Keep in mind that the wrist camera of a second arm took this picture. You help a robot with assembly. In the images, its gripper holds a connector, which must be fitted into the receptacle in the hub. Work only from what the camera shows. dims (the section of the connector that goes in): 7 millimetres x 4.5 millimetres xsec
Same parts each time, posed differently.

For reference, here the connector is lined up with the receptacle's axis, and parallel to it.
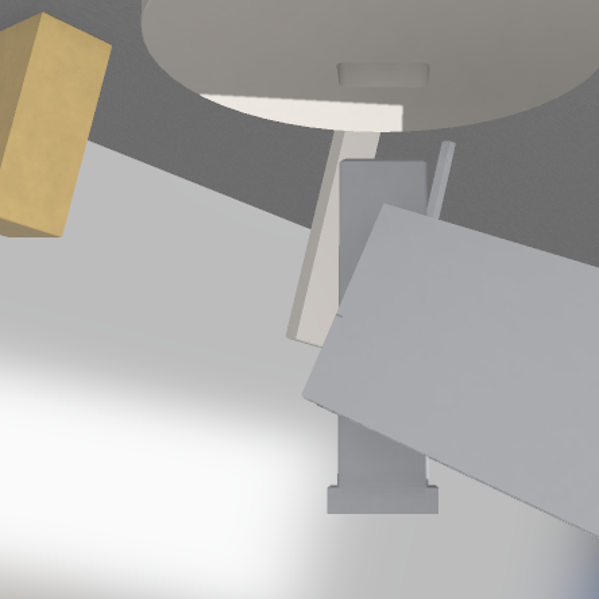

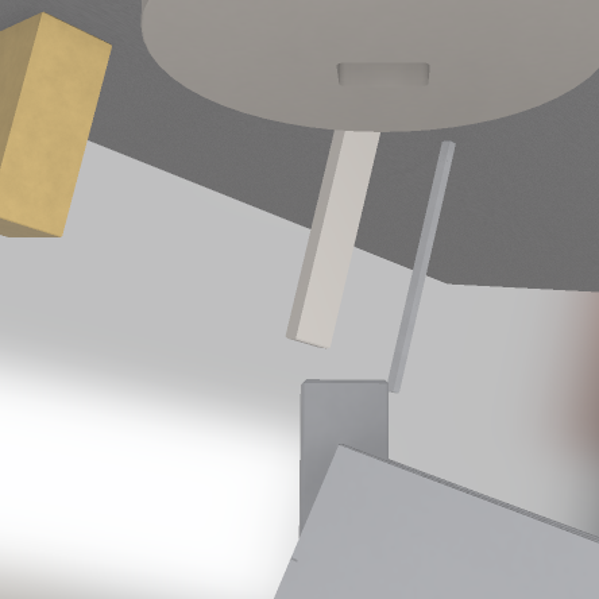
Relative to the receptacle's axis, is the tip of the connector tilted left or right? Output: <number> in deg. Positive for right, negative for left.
+0.1
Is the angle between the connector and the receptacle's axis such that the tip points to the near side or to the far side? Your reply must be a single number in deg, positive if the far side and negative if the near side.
-1.4
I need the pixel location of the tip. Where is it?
[343, 380]

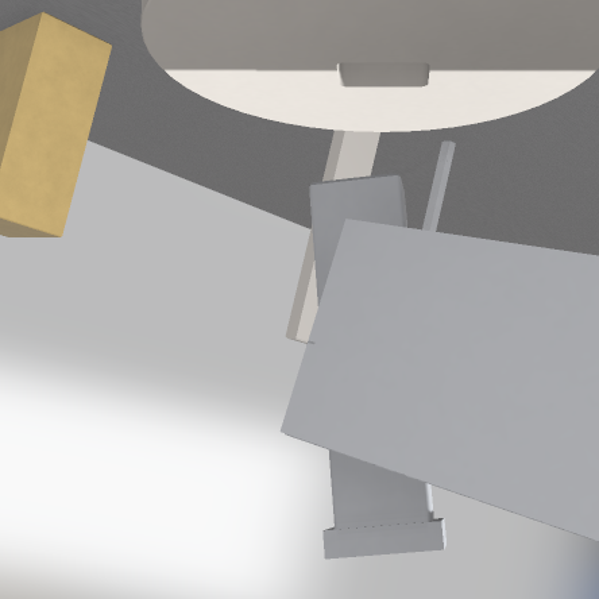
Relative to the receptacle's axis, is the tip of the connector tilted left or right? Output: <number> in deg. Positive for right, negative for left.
-4.8
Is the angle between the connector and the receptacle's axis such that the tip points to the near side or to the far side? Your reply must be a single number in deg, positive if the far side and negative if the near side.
+2.6
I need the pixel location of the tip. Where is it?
[357, 185]

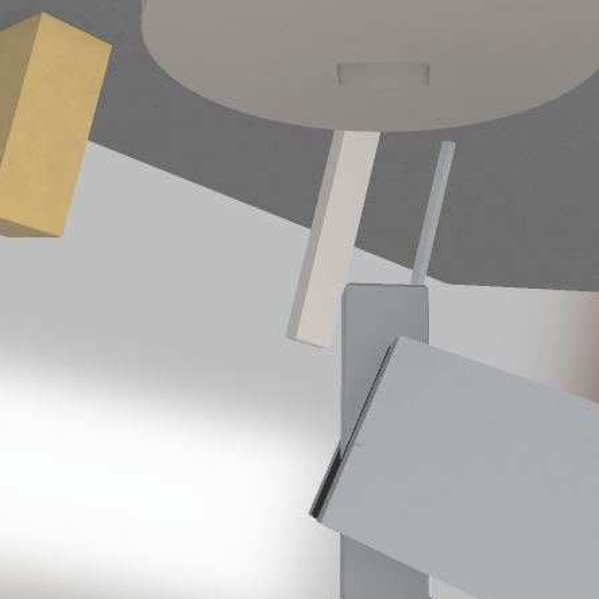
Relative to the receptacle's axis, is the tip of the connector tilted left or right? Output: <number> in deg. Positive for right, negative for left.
-0.1
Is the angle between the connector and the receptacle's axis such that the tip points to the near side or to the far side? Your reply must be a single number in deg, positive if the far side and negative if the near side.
+2.7
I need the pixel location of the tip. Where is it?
[384, 288]
